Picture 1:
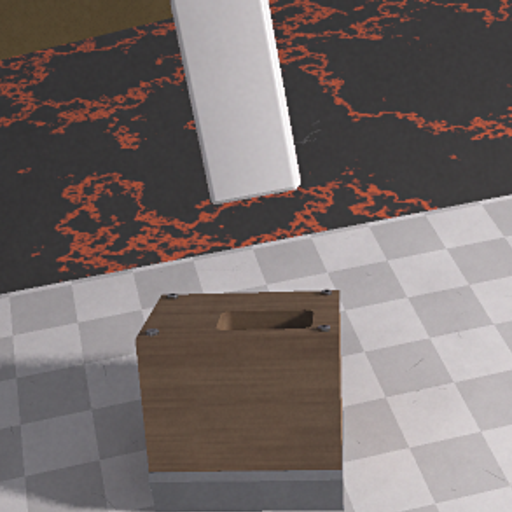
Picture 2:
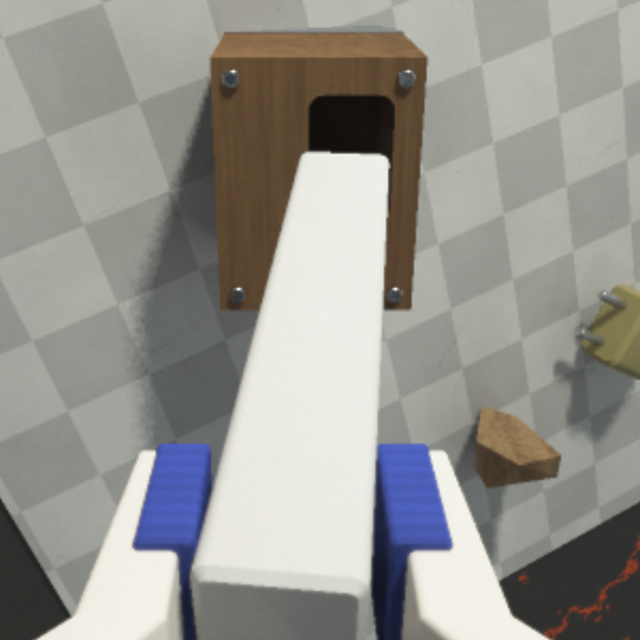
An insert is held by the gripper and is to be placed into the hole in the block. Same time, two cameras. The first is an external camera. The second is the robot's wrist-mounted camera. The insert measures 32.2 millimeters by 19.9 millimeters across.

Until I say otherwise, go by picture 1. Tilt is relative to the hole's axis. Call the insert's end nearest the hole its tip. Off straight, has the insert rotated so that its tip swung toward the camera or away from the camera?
Toward the camera
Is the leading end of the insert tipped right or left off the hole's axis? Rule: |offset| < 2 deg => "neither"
right
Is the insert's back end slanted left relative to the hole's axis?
yes
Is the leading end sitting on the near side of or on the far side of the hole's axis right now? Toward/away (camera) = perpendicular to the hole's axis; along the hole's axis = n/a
far side
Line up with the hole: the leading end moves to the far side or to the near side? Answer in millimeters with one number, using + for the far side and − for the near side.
-5
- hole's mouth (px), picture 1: [265, 319]
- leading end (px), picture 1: [257, 195]
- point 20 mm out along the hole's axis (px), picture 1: [262, 268]
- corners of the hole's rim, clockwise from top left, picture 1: [222, 311], [313, 309], [311, 328], [214, 330]
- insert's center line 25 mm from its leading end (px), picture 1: [243, 126]
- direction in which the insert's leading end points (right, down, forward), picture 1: [0.19, 0.94, 0.27]
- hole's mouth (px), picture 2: [350, 160]
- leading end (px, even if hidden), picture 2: [342, 216]
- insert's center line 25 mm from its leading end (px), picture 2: [335, 271]
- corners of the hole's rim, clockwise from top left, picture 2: [308, 95], [395, 95], [389, 221], [307, 221]
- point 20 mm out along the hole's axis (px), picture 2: [354, 180]
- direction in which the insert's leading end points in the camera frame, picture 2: [0.11, -0.55, 0.83]
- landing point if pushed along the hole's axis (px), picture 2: [333, 164]
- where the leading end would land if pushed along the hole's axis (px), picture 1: [263, 316]
